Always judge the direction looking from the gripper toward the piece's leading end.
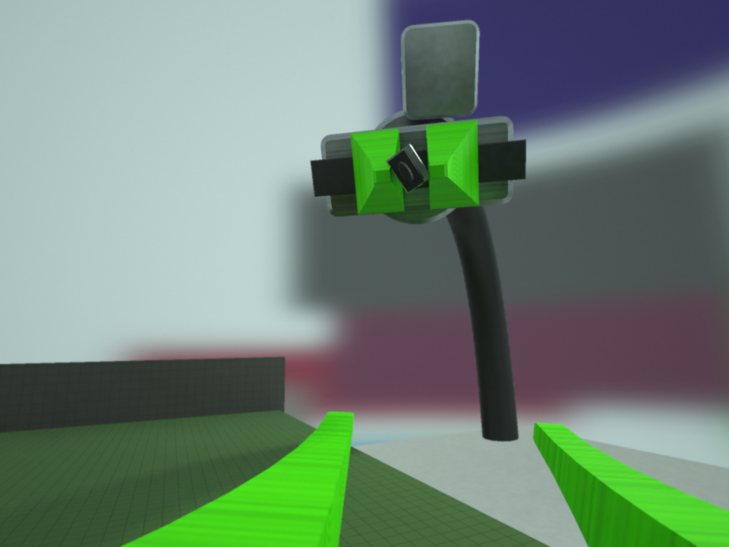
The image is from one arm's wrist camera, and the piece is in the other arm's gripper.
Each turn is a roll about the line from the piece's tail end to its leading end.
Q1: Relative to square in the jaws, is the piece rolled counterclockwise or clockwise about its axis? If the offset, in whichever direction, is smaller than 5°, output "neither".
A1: Clockwise
